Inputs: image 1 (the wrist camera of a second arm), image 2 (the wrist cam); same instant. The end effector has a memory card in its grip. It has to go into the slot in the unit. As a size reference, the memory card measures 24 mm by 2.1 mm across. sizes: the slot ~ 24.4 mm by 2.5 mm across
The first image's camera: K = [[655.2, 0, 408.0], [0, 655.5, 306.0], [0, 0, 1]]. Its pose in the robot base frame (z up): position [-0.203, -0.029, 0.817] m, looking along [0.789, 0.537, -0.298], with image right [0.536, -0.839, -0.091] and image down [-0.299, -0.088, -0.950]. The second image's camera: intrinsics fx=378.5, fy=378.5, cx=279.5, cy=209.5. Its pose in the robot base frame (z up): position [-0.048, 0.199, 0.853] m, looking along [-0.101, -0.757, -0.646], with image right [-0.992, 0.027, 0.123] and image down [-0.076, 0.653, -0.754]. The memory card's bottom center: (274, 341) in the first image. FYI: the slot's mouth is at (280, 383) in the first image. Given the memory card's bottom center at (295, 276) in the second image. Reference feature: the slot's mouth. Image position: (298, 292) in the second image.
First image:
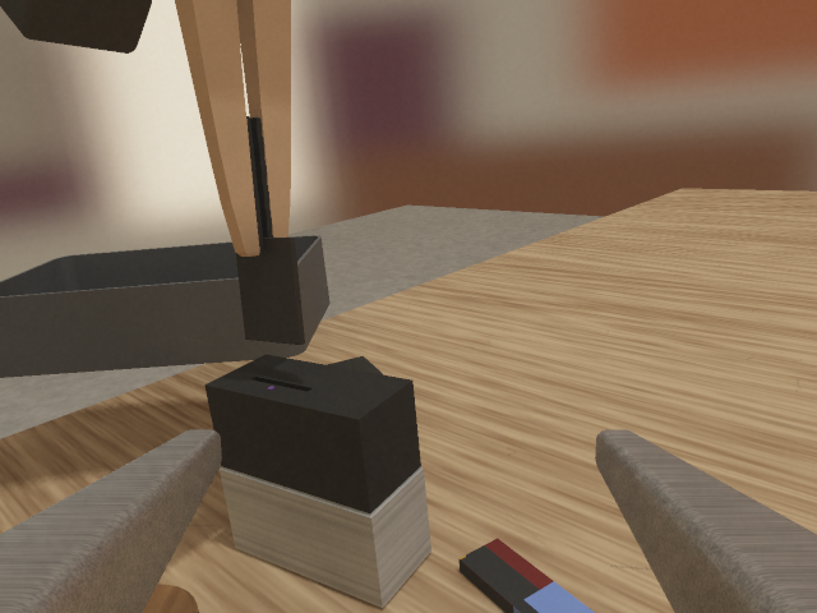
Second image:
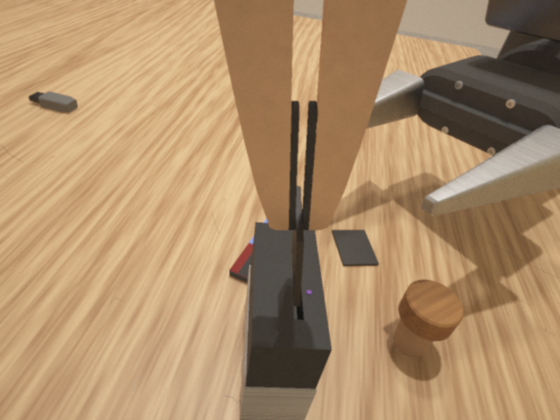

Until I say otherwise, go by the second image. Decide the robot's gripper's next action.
Tilt the memory card's upper end 6° right and 5° farther from the camera, pivoting on its bottom. Move the memory card 2.3 mm right and 3.6 mm farther from the camera. Then guide it straight in.
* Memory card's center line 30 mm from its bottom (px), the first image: (264, 244)
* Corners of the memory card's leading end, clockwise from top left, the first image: (245, 339), (250, 338), (305, 343), (300, 345)
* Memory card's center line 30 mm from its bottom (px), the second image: (298, 216)
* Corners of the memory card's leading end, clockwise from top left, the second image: (291, 250), (297, 250), (299, 306), (293, 306)
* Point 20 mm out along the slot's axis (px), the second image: (307, 256)
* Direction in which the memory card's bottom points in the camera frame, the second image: [0.00, 0.72, 0.69]
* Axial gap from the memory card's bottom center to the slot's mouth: 12.4 mm
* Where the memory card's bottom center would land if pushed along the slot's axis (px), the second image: (290, 298)
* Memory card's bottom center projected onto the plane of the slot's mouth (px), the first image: (280, 378)
